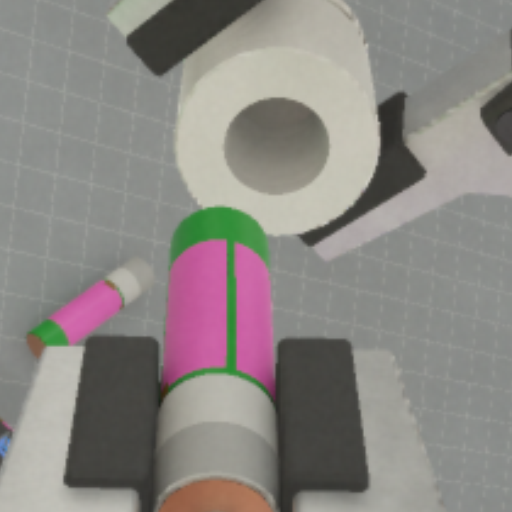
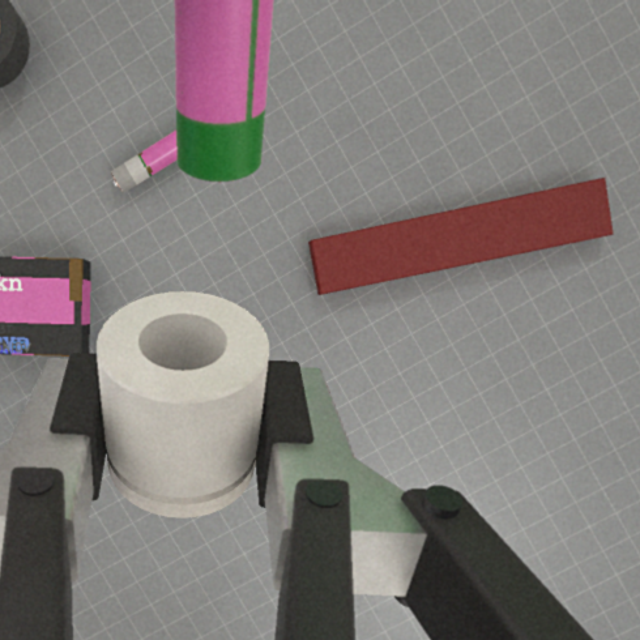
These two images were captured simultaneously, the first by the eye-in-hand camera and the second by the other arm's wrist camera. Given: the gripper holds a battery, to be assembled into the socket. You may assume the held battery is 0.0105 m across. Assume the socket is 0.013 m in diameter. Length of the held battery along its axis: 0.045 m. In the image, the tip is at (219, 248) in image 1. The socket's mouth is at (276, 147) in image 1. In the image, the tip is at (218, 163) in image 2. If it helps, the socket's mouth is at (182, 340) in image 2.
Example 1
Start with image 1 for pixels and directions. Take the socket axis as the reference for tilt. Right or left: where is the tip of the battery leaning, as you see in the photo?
left
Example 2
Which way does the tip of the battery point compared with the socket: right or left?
Left
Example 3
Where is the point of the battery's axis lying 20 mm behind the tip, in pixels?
(218, 354)
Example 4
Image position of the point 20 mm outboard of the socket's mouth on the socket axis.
(276, 227)
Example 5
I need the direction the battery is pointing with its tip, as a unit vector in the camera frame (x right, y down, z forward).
[0.02, -0.59, 0.81]
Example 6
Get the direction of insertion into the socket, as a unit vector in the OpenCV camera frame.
[0.05, -0.59, 0.81]
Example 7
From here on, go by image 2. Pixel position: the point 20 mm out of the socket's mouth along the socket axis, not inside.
(184, 217)
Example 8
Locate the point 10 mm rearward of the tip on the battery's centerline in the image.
(221, 81)
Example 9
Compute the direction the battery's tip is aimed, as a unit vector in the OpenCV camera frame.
[0.02, 0.71, 0.71]
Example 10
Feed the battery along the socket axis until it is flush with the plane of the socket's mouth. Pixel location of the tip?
(211, 322)
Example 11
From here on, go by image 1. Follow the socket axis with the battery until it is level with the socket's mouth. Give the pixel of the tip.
(226, 144)
